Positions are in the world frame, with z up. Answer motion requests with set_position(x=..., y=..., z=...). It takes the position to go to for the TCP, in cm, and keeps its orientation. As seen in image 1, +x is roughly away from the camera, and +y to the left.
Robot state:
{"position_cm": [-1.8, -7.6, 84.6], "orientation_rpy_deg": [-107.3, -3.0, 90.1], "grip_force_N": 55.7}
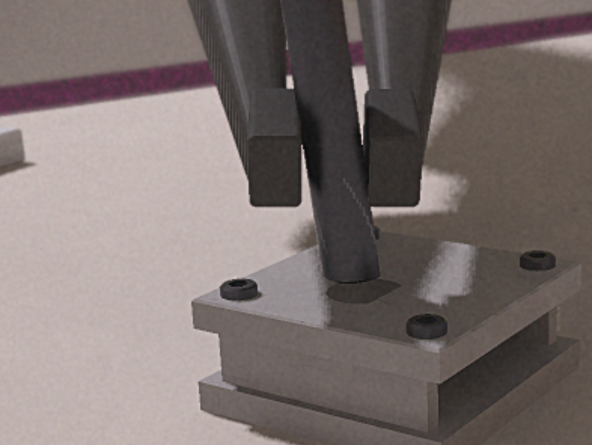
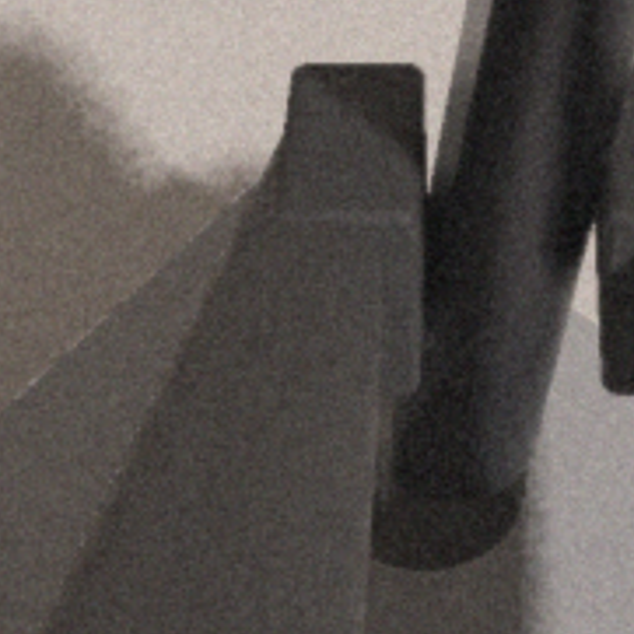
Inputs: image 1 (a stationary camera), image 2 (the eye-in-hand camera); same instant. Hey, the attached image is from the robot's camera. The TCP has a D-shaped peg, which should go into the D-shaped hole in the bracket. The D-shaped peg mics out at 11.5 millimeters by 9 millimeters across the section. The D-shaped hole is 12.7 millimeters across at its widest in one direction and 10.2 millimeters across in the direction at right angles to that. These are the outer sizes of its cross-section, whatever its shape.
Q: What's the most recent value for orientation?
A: [-107.3, -3.0, 90.1]
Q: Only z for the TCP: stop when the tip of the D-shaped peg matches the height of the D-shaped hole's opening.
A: set_position(x=-1.8, y=-7.6, z=84.2)
